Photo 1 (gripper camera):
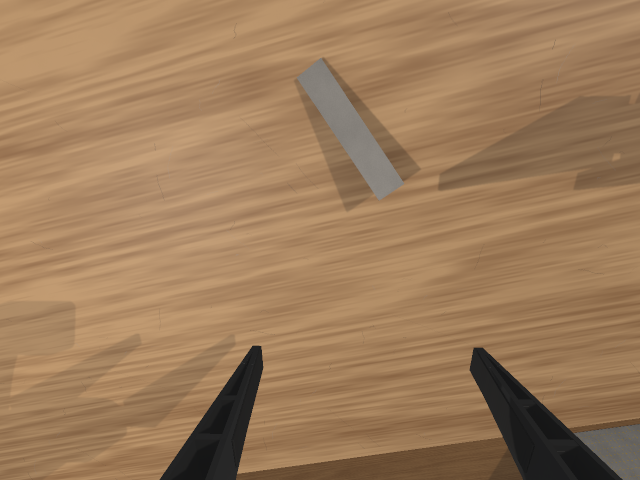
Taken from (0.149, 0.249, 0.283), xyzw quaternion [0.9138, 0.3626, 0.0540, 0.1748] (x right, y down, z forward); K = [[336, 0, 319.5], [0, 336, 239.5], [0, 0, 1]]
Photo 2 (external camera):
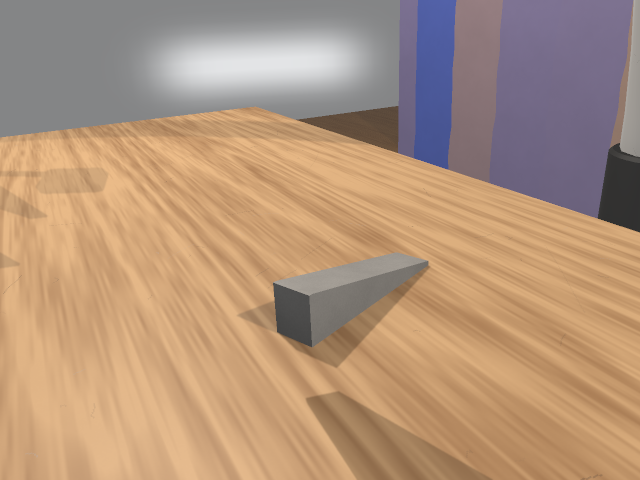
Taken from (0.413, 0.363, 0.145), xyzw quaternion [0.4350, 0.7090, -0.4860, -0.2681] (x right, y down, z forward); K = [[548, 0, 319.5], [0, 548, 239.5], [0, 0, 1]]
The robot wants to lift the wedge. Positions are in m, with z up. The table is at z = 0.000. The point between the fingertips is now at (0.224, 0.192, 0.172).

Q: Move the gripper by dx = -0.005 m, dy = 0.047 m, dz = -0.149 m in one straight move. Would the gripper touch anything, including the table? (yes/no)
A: no
